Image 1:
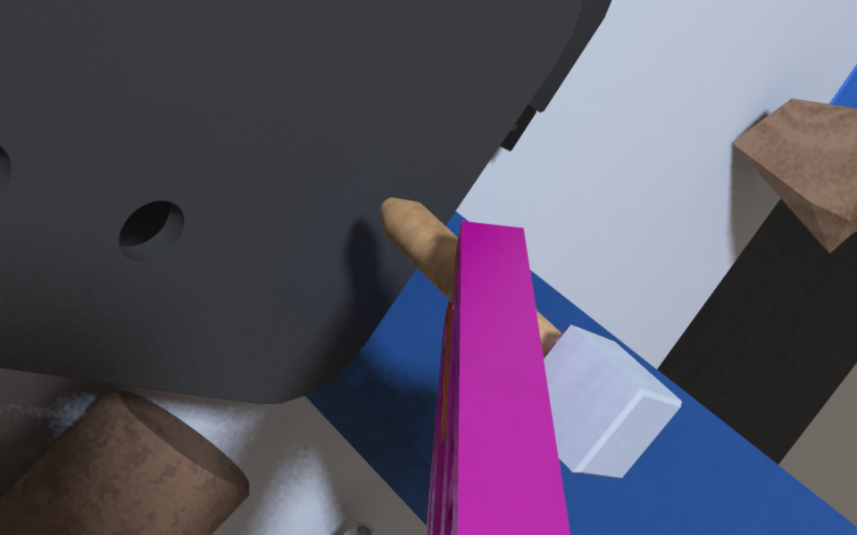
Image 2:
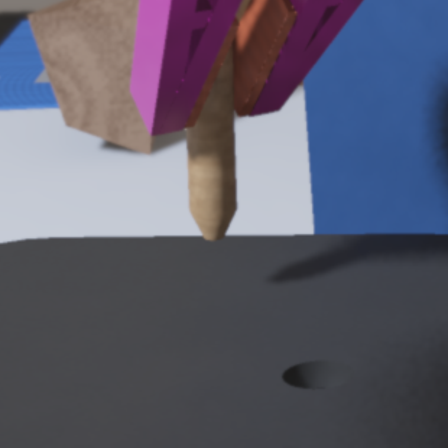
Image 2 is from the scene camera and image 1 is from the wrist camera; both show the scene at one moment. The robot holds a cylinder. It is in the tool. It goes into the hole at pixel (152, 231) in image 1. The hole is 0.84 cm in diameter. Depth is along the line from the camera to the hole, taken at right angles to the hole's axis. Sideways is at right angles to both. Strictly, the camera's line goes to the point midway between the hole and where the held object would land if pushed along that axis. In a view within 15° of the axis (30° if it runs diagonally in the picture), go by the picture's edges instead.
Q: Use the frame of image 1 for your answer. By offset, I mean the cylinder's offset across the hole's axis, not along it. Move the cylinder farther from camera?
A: No
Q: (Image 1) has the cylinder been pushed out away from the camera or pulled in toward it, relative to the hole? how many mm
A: pushed out away from the camera, 18.4 mm
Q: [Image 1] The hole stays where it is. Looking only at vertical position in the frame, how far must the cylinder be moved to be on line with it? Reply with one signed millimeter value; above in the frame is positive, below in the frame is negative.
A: -21.9 mm
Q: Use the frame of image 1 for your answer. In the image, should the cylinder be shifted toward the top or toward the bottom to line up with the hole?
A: Toward the bottom
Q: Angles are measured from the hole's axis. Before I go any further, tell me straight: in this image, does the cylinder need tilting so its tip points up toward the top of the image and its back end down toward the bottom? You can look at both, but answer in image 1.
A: No
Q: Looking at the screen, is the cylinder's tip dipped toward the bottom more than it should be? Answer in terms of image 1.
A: No
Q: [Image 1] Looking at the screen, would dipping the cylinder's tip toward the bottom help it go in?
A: Yes
